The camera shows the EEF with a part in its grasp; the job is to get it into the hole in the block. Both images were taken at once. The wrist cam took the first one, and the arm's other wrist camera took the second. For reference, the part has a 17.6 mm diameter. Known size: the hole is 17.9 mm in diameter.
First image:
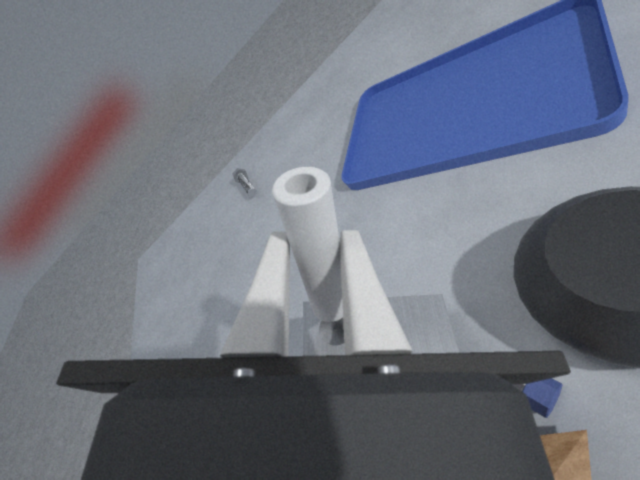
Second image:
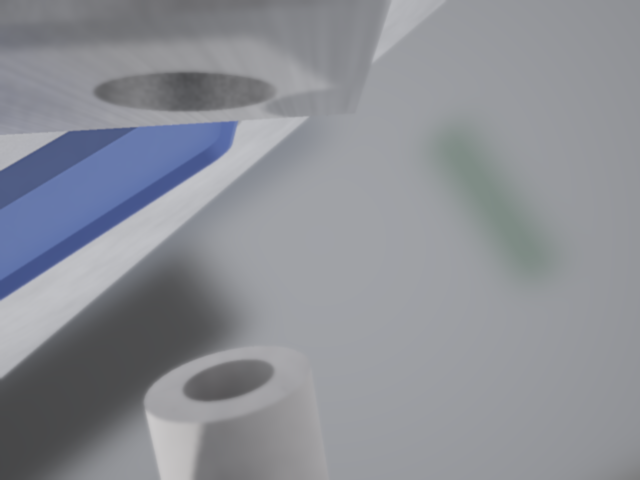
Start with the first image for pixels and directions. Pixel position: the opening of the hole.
(335, 328)

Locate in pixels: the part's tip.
(330, 304)

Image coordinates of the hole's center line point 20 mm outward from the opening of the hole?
(334, 314)

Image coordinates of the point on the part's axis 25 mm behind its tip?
(322, 273)

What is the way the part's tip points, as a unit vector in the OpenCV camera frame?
[0.15, 0.65, 0.74]

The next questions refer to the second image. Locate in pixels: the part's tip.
(229, 378)

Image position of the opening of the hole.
(189, 94)

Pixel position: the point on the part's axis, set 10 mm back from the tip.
(245, 462)

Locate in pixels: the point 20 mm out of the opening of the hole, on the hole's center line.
(203, 291)

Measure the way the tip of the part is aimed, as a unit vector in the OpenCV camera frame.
[-0.15, -0.97, -0.17]

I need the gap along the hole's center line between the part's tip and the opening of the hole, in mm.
30 mm

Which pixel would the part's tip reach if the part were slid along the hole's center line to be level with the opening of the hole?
(208, 96)

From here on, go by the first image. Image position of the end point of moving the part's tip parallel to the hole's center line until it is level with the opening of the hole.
(331, 326)

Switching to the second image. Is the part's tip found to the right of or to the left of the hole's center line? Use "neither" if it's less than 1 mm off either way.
right

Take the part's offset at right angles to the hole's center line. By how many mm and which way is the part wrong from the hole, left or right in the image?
2 mm right

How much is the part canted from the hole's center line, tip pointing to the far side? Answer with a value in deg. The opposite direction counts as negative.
-5

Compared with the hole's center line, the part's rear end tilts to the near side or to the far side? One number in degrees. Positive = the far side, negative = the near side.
+5

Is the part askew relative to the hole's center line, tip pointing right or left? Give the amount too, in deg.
left, 6 degrees

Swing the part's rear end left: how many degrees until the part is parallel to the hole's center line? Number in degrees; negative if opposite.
+6
